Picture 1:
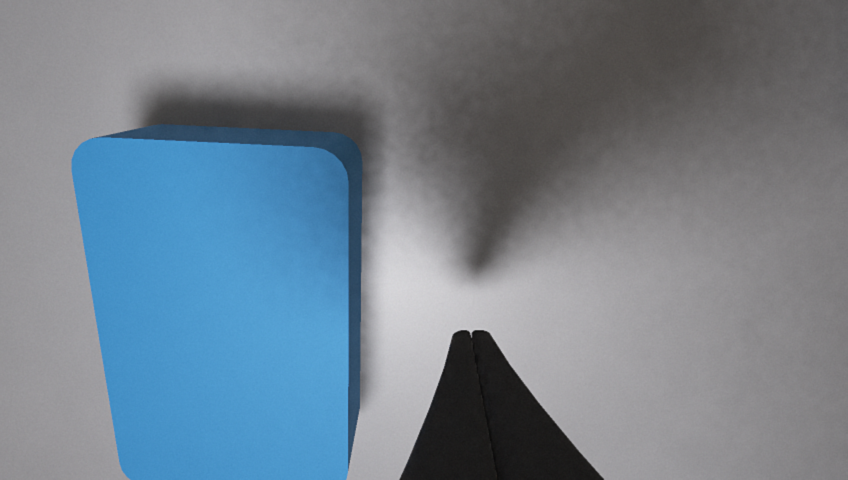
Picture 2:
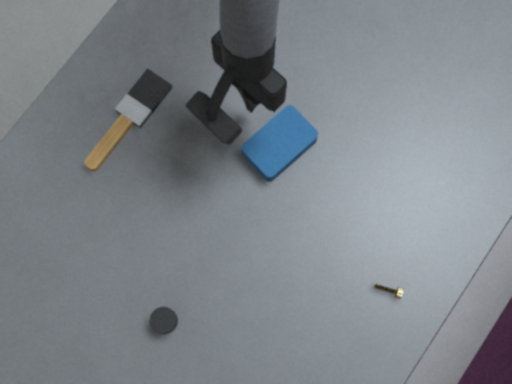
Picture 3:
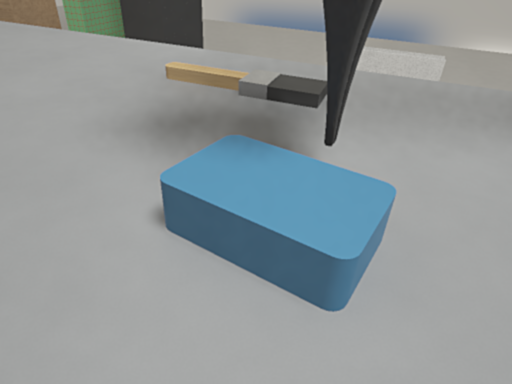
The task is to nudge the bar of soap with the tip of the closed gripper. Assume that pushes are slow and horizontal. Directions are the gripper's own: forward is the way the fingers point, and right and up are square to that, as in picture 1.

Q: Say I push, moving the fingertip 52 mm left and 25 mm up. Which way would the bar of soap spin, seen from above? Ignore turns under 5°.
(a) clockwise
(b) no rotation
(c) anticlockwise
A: c

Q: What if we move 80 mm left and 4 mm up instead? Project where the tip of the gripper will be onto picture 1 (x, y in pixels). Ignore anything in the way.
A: (136, 328)

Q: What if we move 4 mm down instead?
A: (470, 352)

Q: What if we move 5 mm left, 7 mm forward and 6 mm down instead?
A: (448, 344)

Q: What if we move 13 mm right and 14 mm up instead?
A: (525, 283)
